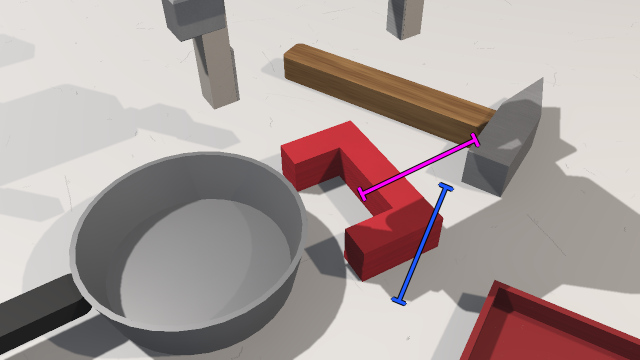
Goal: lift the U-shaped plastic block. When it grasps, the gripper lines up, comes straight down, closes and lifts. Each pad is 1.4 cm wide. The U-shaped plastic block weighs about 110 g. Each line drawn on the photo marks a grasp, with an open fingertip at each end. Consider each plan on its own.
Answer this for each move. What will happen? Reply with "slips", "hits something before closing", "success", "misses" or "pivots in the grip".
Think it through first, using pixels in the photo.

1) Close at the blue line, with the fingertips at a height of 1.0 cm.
Open fingertips: (398, 301) and (446, 186)
Way in: clear.
The fingers overlap it by 1.9 cm from their tips.
They meet a corner or a slope.
That's too steep for friction to hold.
Answer: slips

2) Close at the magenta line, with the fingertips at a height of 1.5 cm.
Open fingertips: (361, 194) and (475, 139)
Way in: a finger hits the hammer at (486, 129).
Answer: hits something before closing
